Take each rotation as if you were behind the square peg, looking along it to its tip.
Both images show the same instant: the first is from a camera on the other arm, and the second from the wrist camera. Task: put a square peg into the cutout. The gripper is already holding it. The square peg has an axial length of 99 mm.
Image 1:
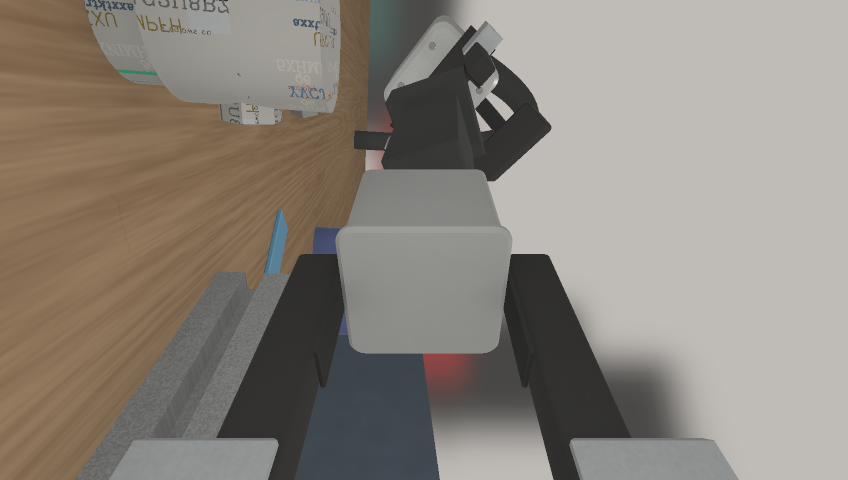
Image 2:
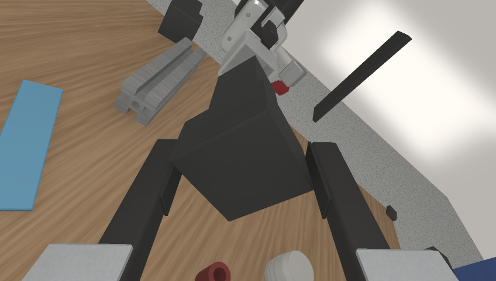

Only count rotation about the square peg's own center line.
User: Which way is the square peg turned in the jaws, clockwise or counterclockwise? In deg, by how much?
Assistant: 31 degrees counterclockwise
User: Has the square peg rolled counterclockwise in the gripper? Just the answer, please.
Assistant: Yes
